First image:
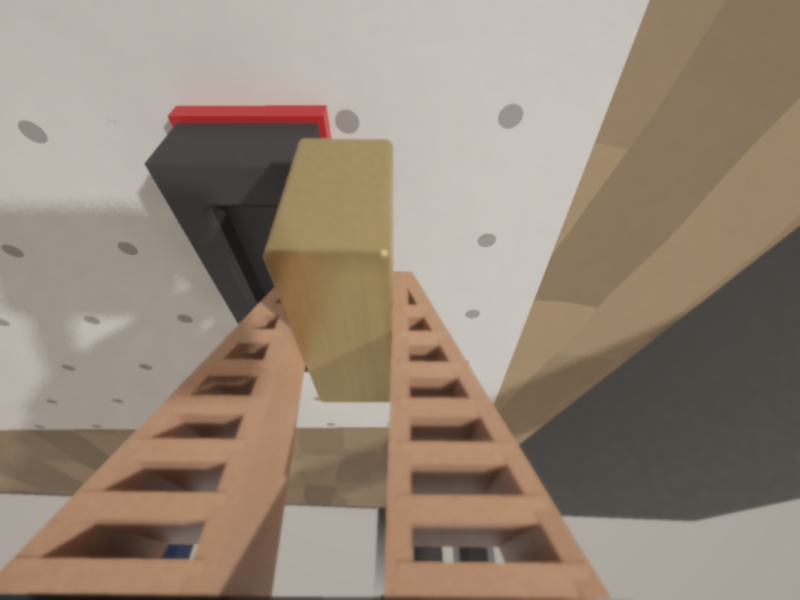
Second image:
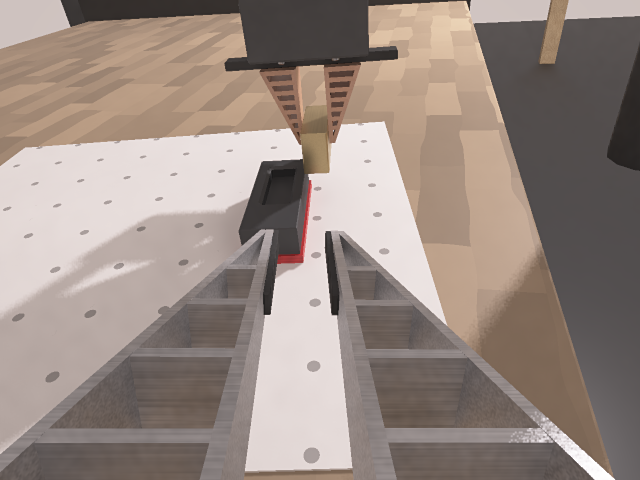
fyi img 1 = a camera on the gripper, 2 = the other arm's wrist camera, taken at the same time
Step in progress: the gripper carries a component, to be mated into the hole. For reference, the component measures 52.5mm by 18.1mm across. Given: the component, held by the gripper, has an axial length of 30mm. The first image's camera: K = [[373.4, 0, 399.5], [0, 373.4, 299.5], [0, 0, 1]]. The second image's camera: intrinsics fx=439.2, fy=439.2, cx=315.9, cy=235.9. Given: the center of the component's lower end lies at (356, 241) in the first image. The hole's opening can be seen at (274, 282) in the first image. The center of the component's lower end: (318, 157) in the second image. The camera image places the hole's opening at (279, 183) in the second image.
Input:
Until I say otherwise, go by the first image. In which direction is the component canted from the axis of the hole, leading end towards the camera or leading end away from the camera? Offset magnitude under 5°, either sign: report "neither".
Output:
neither
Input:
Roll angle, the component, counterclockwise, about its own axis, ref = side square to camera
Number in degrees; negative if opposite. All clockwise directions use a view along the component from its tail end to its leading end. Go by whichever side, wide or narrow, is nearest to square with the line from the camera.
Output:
9
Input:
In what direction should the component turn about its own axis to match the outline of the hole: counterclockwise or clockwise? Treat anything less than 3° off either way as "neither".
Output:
neither
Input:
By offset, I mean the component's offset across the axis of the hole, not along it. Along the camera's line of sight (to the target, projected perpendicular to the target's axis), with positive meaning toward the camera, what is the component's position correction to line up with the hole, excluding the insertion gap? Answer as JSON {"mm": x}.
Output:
{"mm": -31.9}
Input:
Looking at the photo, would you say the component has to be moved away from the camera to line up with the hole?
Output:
Yes
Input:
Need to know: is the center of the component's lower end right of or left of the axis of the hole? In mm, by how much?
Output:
19.0 mm right
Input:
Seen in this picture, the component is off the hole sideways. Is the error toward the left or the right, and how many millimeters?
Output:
Toward the right, 19.0 mm
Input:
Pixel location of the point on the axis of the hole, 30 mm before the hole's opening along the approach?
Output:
(248, 369)
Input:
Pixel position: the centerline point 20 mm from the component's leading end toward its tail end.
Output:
(349, 307)
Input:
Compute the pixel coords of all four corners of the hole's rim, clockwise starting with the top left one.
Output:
(207, 211), (283, 211), (319, 331), (267, 331)
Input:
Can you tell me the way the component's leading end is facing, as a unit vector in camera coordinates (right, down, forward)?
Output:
[0.00, -0.79, 0.62]
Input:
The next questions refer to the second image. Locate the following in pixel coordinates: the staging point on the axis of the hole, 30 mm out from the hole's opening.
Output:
(273, 144)
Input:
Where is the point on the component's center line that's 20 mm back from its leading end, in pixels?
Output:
(316, 131)
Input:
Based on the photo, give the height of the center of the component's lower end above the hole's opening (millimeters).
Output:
8.0
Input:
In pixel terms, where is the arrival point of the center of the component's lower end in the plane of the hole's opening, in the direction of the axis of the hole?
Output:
(319, 166)
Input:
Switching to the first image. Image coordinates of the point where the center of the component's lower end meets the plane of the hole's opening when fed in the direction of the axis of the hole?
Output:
(359, 220)
